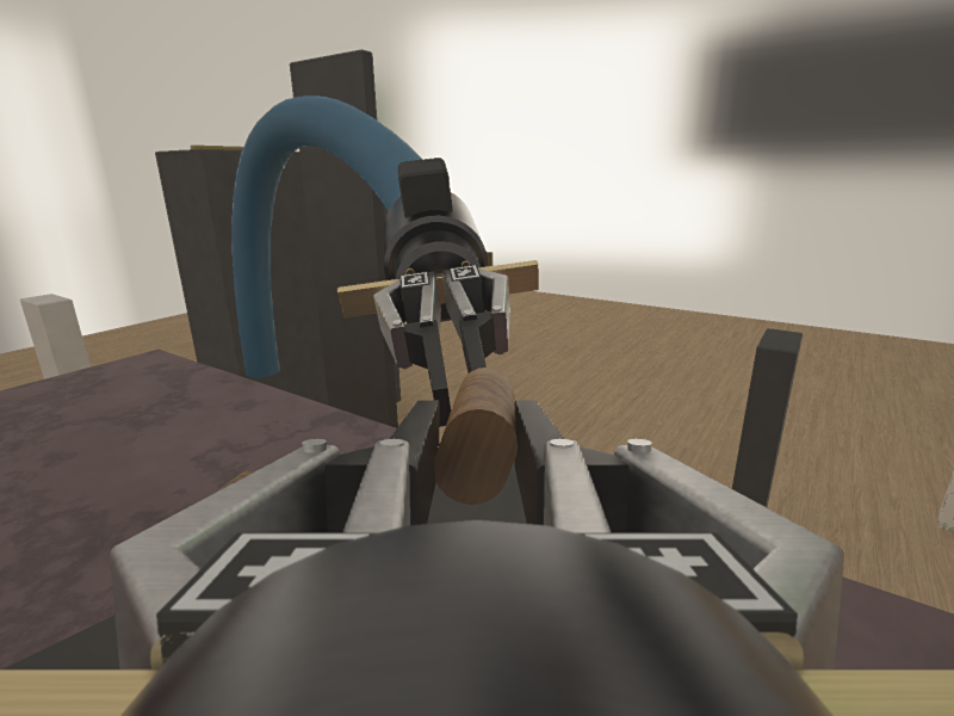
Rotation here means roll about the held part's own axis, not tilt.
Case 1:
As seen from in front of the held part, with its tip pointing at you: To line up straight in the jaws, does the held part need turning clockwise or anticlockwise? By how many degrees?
clockwise, 20 deg
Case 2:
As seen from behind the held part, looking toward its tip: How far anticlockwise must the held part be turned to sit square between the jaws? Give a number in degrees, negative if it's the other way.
20
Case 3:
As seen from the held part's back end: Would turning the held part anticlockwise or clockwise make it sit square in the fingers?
anticlockwise
